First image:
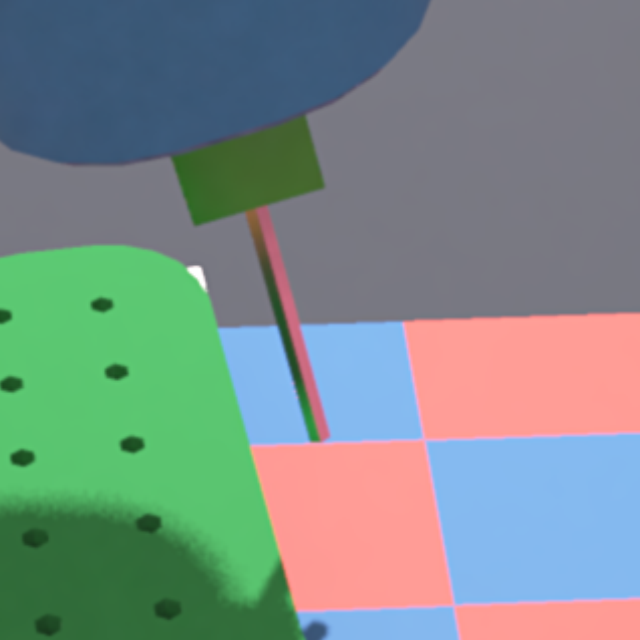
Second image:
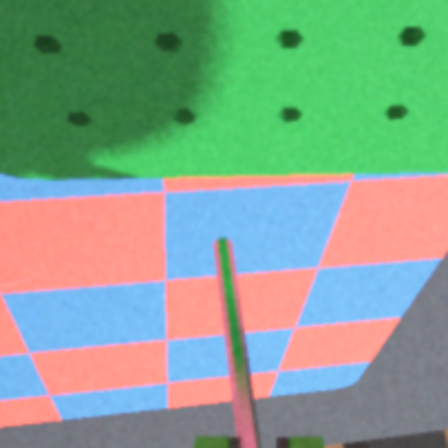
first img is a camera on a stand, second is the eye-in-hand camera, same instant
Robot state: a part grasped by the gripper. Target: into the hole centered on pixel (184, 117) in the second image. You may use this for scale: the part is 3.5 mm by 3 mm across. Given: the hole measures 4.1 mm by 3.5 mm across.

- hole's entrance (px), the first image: x=149, y=523
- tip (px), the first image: x=319, y=437
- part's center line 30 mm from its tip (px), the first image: x=270, y=259
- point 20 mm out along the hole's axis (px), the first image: x=145, y=415
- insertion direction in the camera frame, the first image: [0.00, 0.80, 0.60]
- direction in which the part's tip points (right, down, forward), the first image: [0.24, 0.83, 0.50]
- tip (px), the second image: x=222, y=242
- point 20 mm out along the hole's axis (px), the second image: x=178, y=229
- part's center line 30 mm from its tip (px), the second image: x=241, y=384
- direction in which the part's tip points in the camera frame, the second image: [-0.14, -0.80, 0.59]
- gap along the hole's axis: 9 mm
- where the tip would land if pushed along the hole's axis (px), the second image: x=223, y=201
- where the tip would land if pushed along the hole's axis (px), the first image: x=318, y=482
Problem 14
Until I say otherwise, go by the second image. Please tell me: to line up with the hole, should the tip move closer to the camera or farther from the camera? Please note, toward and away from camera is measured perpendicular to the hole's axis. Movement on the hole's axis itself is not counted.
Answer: closer
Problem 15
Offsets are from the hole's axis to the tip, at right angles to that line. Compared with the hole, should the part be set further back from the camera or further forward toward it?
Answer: Further forward
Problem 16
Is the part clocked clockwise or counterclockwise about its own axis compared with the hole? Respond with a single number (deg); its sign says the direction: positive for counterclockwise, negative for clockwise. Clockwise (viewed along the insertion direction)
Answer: -2
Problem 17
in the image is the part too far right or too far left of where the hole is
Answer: too far right
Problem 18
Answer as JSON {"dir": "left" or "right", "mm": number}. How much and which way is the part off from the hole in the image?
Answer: {"dir": "right", "mm": 7}
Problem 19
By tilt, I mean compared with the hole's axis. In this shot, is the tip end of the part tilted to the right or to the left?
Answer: It's tilted to the left.
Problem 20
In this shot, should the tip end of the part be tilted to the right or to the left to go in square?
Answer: It should be tilted to the right.
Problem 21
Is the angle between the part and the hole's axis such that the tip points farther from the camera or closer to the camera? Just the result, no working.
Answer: farther
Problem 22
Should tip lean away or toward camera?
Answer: toward
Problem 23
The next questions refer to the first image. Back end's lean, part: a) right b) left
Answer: b
